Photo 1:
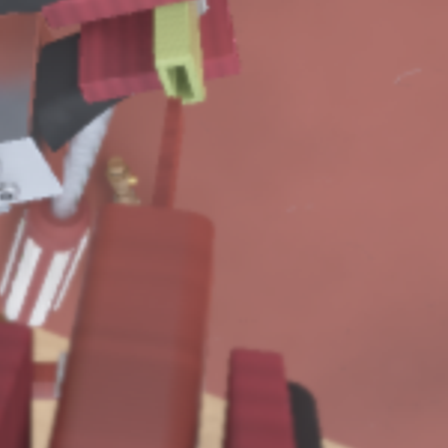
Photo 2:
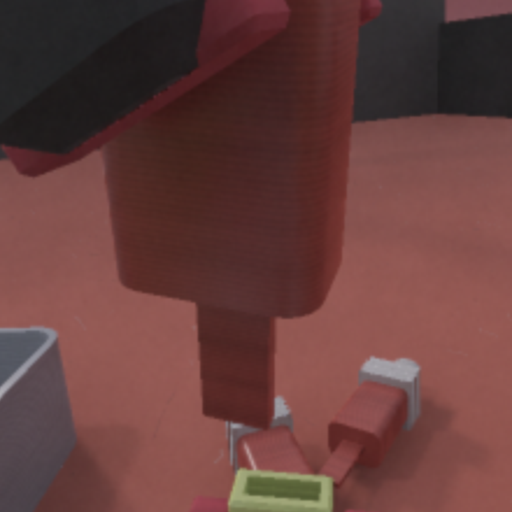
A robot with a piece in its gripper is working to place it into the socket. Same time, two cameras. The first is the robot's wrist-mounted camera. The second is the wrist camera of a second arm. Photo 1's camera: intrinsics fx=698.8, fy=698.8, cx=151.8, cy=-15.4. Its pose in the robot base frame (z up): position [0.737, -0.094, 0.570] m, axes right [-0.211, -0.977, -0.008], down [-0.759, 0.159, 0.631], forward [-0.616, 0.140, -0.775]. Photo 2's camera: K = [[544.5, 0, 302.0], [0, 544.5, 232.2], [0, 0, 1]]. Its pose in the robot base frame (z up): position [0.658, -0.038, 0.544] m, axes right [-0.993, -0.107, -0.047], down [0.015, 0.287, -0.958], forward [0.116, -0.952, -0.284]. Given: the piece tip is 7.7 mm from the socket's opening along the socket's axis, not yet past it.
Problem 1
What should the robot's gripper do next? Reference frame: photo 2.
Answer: Swing the piece's back end 9 degrees away from the camera, pivoting on its leading end. Turn it 10 degrees counterclockwise, as seen from its back end. Shift the piece 0.0044 m right and 0.0007 m towards the camera. Then slide it straight in.
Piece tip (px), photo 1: (176,111)
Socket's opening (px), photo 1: (180,83)
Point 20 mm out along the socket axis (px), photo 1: (187,220)
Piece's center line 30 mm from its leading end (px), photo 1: (138,375)
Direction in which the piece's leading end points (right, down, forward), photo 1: [0.14, -0.72, 0.68]
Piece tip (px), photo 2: (238,417)
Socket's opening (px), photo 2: (282,488)
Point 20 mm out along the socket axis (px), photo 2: (287,304)
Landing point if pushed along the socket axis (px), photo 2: (238,483)
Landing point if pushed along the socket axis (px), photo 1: (174,63)
